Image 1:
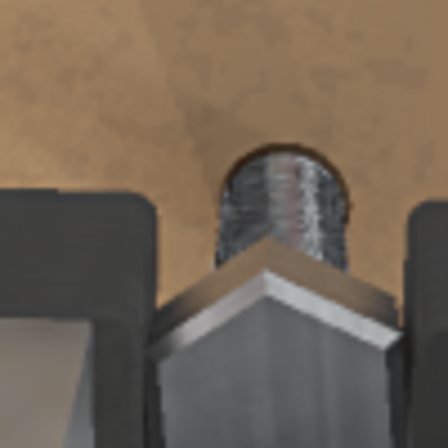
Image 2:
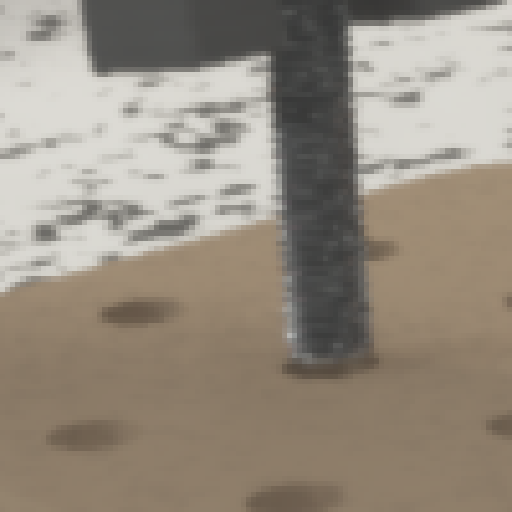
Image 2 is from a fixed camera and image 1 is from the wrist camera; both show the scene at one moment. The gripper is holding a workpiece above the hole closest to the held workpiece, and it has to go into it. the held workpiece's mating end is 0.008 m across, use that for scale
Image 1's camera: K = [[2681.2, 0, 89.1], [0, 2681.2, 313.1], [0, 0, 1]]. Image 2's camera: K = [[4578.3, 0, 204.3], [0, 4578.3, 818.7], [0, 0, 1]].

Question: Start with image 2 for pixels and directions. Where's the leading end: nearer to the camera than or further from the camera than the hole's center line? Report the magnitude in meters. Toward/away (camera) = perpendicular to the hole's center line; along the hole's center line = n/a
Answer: 0.0001 m further
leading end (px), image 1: (282, 212)
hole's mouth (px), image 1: (283, 207)
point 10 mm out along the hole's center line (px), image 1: (282, 247)
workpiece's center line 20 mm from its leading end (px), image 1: (279, 298)
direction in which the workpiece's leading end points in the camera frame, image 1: [0.08, -0.28, 0.96]
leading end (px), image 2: (330, 352)
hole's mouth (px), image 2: (330, 364)
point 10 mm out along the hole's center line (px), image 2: (322, 254)
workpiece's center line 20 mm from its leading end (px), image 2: (313, 128)
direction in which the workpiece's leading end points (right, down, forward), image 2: [0.08, 0.92, 0.37]
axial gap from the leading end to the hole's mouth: 0.0011 m
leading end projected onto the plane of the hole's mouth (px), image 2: (330, 364)
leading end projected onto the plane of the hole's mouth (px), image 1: (282, 208)

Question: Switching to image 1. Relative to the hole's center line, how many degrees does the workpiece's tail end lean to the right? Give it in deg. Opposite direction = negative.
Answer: 0
